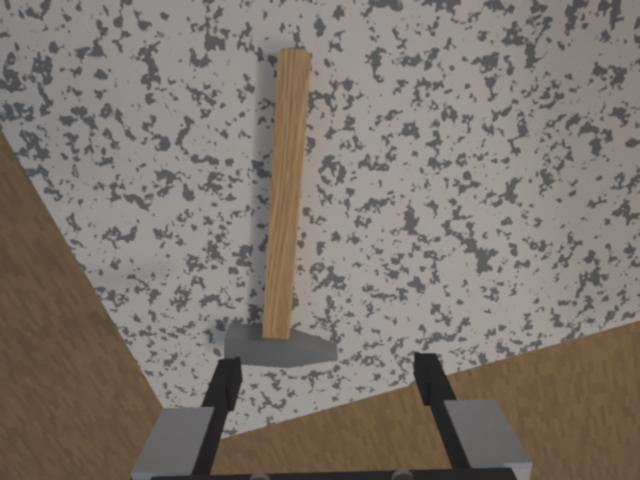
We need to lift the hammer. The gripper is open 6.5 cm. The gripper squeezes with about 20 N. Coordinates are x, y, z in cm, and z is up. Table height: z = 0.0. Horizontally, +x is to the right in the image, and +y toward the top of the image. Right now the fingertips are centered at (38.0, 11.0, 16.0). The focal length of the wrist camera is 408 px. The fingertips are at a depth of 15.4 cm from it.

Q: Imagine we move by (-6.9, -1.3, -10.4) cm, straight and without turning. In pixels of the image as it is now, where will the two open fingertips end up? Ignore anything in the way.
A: (163, 283) and (266, 280)

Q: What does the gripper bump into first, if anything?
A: Nothing

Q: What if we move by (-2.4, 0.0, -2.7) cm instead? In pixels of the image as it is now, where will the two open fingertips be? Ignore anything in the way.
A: (198, 330) and (345, 325)

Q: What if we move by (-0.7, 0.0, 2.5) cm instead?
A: (207, 415) and (409, 409)

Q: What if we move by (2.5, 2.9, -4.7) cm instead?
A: (308, 253) and (449, 248)

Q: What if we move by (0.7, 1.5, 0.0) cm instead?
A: (258, 333) and (435, 328)

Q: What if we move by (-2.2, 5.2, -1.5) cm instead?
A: (182, 225) and (356, 220)

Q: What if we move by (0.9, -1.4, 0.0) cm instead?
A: (267, 398) and (434, 393)

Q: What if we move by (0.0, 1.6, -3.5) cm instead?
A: (253, 289) and (398, 285)

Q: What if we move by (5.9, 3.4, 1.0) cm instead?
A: (409, 298) and (608, 292)
